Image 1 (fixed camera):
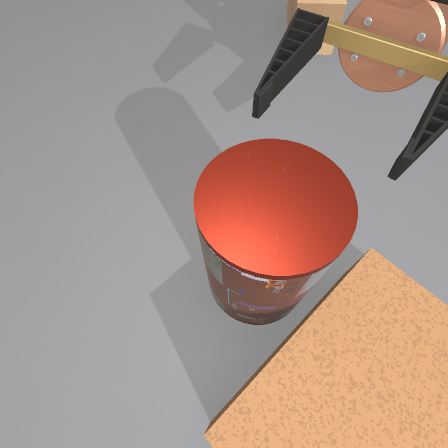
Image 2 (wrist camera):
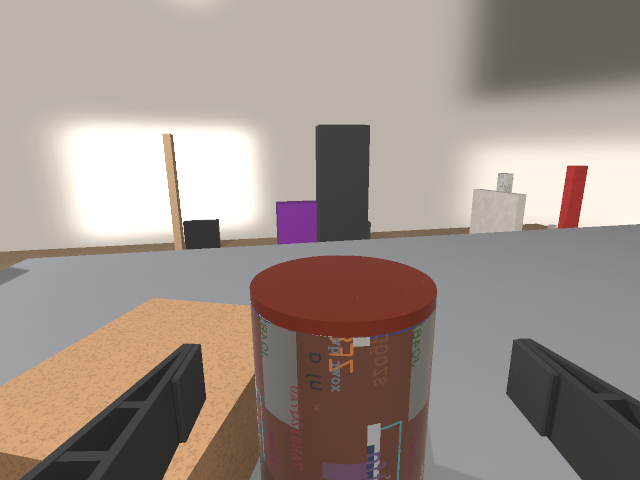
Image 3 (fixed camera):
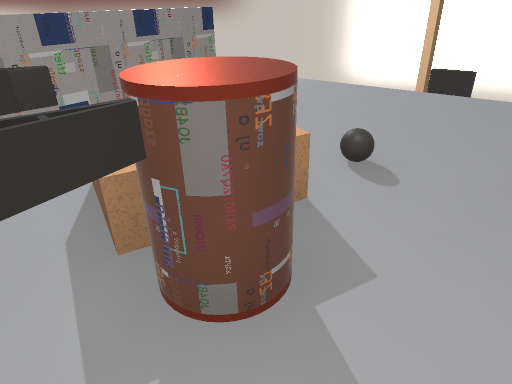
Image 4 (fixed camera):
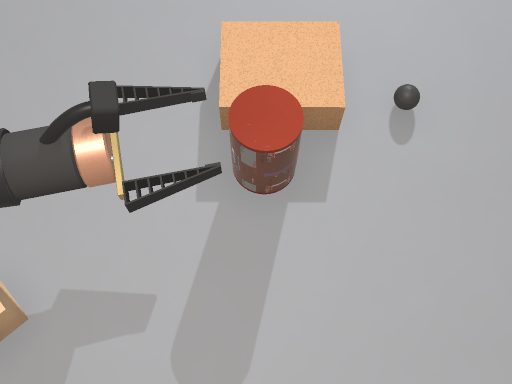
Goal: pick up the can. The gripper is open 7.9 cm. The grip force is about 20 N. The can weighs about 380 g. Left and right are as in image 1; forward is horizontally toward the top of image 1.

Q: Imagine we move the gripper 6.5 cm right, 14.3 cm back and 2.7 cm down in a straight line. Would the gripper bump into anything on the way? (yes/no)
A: yes
